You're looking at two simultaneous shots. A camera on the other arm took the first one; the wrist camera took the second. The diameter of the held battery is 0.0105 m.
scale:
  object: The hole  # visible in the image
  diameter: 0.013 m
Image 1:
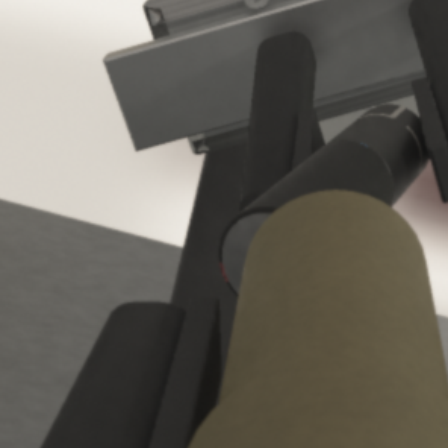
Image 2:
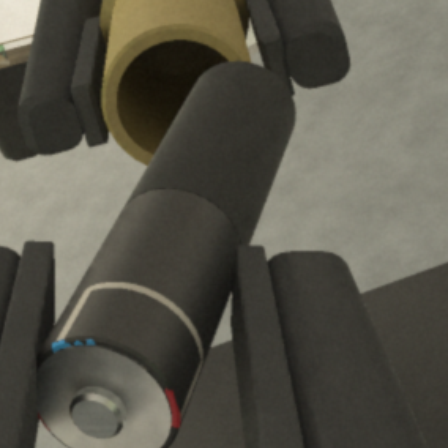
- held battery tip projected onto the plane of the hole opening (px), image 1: [266, 283]
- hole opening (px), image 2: [180, 100]
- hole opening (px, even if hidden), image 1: [335, 274]
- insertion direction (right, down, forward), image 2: [0.01, -0.30, 0.95]
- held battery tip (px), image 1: [269, 262]

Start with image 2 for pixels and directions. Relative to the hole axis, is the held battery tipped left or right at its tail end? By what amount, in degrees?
left, 17 degrees

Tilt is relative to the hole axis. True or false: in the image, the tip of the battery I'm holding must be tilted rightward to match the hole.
False
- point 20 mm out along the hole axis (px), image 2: [184, 176]
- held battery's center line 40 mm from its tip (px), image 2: [119, 367]

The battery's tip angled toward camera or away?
toward
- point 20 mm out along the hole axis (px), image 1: [335, 192]
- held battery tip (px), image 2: [243, 108]
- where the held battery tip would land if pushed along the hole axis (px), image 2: [240, 94]

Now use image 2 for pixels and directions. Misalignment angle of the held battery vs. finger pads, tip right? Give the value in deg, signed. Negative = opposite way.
+16
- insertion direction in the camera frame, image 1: [0.00, 0.30, -0.96]

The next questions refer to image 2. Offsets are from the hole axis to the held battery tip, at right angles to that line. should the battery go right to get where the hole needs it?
no

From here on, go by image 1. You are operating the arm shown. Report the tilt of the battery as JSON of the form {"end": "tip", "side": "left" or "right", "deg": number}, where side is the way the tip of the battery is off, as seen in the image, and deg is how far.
{"end": "tip", "side": "left", "deg": 18}

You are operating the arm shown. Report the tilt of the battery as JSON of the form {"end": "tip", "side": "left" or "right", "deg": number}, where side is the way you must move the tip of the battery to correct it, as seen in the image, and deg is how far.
{"end": "tip", "side": "right", "deg": 18}
